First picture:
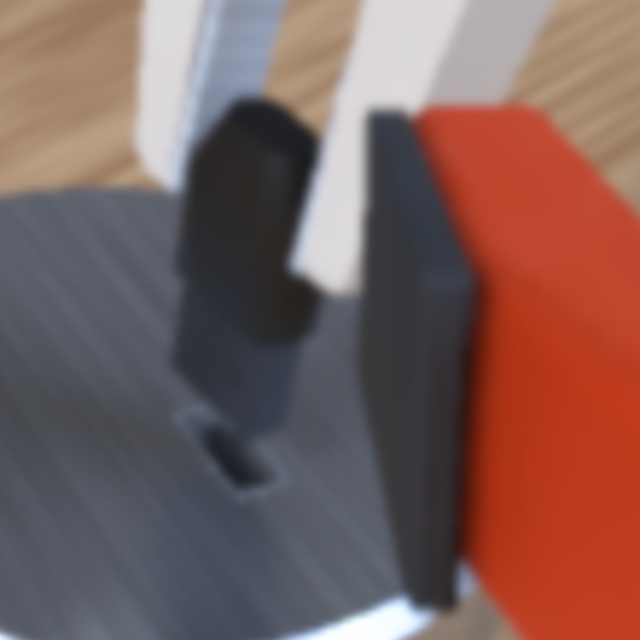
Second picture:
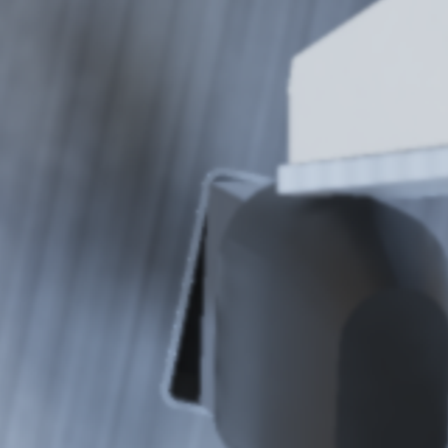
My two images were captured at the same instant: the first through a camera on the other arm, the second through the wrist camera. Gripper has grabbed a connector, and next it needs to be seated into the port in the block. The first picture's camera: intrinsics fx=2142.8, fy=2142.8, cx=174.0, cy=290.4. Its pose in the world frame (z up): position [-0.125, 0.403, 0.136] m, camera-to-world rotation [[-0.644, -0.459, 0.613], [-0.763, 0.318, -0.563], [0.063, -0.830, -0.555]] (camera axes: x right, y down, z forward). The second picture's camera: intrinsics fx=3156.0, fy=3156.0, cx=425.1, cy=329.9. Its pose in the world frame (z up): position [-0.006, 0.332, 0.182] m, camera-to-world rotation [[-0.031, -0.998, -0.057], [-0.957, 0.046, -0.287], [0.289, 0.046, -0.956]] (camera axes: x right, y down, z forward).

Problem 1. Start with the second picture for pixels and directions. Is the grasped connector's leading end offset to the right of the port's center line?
no
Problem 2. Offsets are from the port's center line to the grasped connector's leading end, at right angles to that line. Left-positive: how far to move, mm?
-0.8 mm
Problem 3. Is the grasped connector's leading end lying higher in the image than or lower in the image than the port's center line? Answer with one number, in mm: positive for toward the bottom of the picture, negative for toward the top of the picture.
-0.2
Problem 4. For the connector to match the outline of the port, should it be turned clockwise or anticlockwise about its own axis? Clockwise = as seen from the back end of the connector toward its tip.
clockwise
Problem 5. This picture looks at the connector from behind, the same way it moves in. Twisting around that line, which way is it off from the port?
Counterclockwise.
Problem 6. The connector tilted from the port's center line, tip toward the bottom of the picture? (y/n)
no
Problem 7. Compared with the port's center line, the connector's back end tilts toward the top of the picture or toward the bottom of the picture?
down
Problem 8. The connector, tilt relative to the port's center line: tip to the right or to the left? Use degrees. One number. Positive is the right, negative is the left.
1
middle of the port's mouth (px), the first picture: [229, 448]
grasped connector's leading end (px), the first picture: [226, 397]
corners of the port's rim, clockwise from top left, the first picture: [175, 415], [223, 404], [286, 481], [237, 494]
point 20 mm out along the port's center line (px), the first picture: [247, 267]
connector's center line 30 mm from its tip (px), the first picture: [274, 127]
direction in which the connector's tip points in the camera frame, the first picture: [-0.12, 0.77, 0.63]
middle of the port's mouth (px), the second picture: [234, 295]
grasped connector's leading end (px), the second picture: [245, 295]
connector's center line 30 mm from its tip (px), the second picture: [394, 393]
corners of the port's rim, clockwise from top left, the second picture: [213, 172], [301, 192], [254, 416], [166, 399]
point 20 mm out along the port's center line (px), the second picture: [329, 309]
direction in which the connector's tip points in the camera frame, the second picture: [-0.27, -0.15, 0.95]
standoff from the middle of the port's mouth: 6.0 mm
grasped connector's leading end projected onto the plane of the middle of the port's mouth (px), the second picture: [219, 292]
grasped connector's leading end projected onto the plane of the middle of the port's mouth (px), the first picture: [221, 450]
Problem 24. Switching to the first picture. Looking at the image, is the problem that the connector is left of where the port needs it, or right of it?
It's left of it.
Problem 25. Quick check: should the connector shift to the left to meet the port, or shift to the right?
It should shift to the right.
